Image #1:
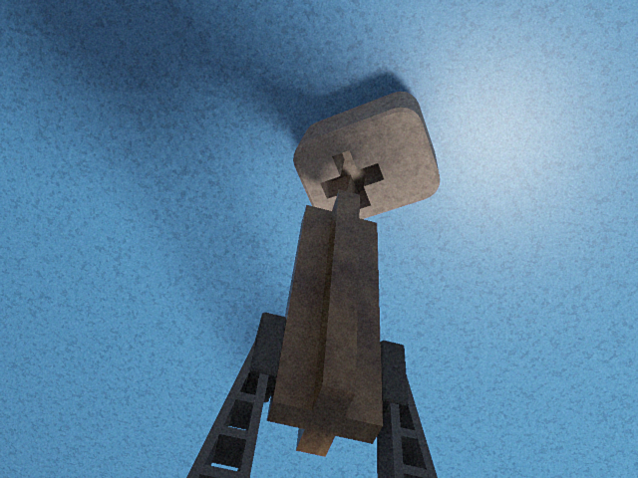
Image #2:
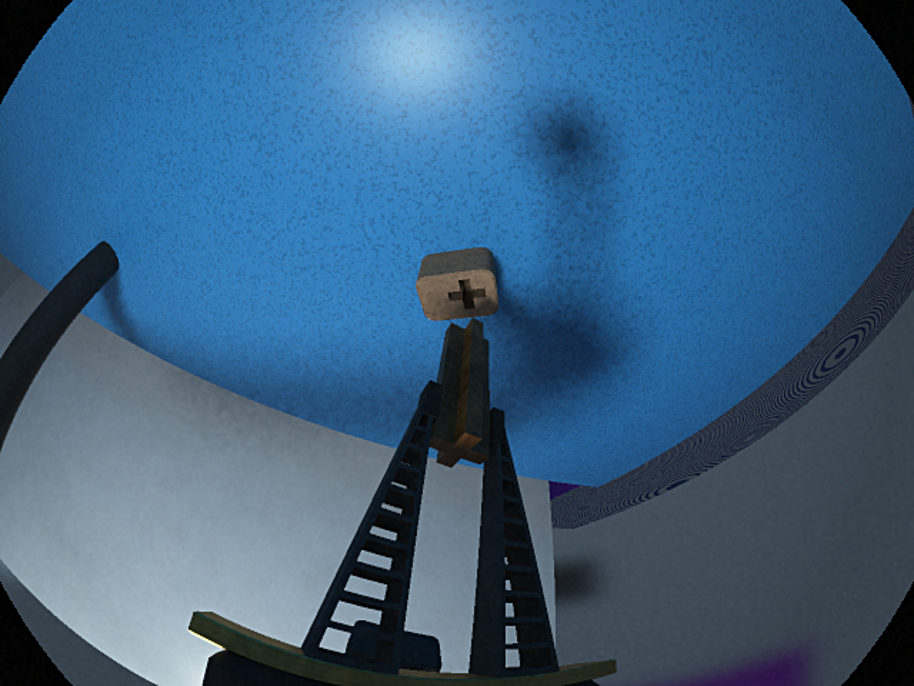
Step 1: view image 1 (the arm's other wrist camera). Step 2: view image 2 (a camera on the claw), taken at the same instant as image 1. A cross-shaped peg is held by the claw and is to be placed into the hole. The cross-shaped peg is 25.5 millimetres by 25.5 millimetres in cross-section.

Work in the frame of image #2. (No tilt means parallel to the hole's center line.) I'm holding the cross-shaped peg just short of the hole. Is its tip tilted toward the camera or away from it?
Away from the camera.
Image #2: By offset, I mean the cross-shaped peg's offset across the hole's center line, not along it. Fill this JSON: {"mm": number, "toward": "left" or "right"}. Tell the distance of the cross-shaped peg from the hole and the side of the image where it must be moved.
{"mm": 1.3, "toward": "left"}
